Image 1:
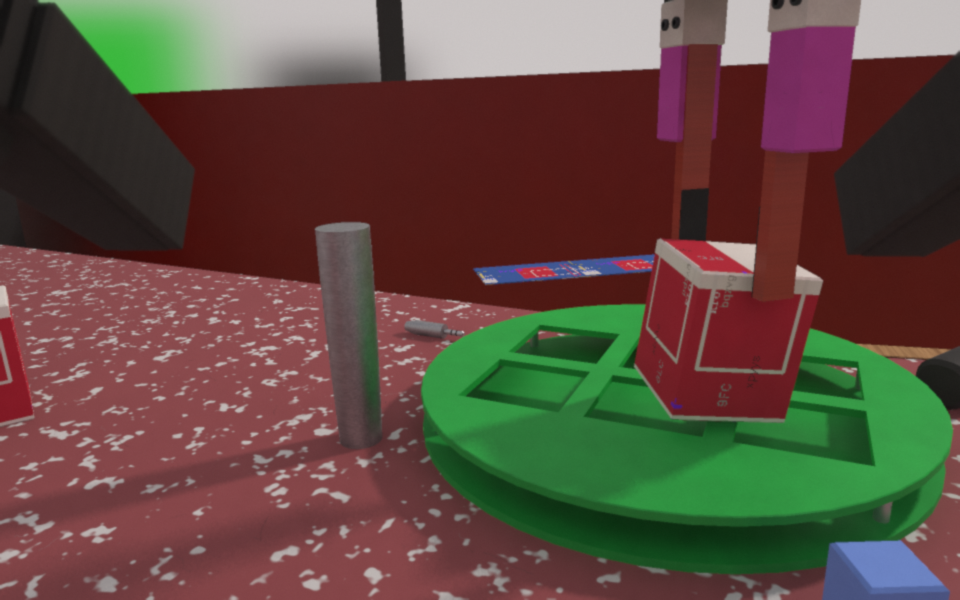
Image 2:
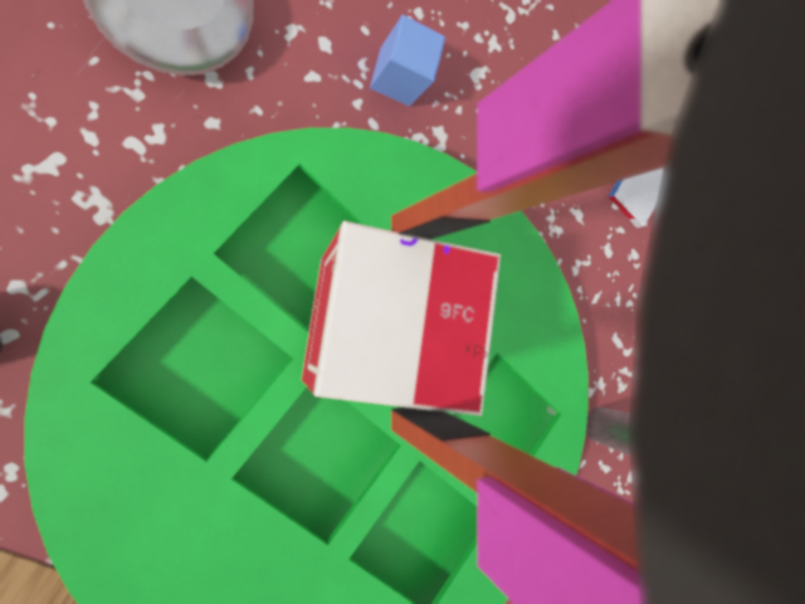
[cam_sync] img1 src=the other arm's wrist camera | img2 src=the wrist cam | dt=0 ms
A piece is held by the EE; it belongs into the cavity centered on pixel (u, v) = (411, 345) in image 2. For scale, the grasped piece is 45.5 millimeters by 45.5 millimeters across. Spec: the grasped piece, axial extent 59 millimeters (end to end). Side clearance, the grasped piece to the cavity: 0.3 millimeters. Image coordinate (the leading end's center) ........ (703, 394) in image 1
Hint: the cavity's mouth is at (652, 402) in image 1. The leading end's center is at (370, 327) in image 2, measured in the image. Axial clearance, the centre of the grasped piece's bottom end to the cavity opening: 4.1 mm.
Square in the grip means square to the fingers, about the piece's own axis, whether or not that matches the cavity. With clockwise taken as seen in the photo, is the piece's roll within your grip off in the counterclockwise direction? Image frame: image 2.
No
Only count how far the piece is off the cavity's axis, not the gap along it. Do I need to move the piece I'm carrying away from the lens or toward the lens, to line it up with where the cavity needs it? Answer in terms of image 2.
I need to move it away from the lens.
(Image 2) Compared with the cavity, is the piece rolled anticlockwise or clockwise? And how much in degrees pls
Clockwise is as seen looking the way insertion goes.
31 degrees anticlockwise
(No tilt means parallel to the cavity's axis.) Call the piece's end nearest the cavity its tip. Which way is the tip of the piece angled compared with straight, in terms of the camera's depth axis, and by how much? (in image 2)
Away from the camera, 7°
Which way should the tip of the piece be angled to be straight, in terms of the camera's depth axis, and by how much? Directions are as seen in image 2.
Toward the camera, 7°
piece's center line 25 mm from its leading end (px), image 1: (716, 339)
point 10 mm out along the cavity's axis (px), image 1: (653, 380)
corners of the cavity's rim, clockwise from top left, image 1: (612, 374), (717, 389), (702, 437), (583, 416)
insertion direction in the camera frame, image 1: [0.03, 0.96, 0.28]
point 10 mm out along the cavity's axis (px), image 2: (421, 347)
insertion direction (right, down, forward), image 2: [-0.36, 0.00, 0.93]
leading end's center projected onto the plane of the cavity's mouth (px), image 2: (367, 327)
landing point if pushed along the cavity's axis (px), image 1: (703, 403)
